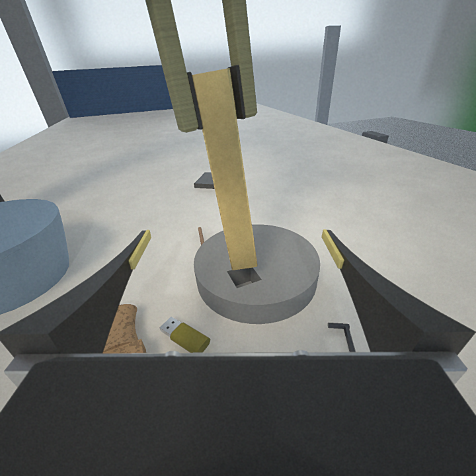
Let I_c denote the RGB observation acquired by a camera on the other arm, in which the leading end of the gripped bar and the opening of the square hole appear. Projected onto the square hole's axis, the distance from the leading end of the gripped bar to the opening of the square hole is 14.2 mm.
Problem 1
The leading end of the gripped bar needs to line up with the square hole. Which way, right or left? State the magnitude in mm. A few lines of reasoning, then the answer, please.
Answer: Bottom at (244, 260), square hole at (243, 275)
Gap along the axis ≈ 14.2 mm
Pushed straight in, it lands at (244, 273)
Its miss has a component of 0.8 px right
Scale that way ≈ 1.22 px/mm
Offset = 0.8 / 1.22 = 0.7 mm
So: 0.7 mm left
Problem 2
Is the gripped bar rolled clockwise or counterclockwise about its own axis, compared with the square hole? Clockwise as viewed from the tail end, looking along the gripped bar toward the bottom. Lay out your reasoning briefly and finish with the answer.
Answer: Across its bottom, its midline runs from (231, 262) to (256, 258)
Matched to the square hole, that would run from (232, 265) to (255, 256)
So it's rolled about 21° clockwise
So: clockwise
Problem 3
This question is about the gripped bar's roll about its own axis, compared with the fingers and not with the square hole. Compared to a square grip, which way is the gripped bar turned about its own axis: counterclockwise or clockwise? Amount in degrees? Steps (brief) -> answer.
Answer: Across its bottom, its midline runs from (231, 262) to (256, 258)
Square in the fingers, that would run from (233, 265) to (254, 255)
So it's rolled about 29° clockwise
So: 29 degrees clockwise
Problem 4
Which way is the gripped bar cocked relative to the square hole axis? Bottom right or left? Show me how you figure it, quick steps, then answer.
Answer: Bottom at (244, 260)
50 mm back along its center line: (233, 202)
If it were straight, that would be at (241, 203)
The difference has a component of 7.5 px left
At about 1.46 px/mm, that's 7.5 / 1.46 = 5.1 mm
Its tail end leans asin(5.1 / 50) = 6° that way, so its bottom points right
So: right
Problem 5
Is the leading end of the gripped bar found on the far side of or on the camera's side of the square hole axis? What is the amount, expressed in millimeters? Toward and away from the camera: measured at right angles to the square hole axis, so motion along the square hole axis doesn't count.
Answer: 1.8 mm to the far side
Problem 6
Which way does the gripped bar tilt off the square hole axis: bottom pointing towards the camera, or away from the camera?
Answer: towards
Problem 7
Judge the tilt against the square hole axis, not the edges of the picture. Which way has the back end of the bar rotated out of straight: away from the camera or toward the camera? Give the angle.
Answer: Away from the camera, 3°
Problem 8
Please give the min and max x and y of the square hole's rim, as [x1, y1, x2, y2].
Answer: [226, 263, 261, 288]
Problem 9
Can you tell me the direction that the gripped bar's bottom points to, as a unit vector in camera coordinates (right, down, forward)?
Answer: [0.15, 0.84, 0.52]
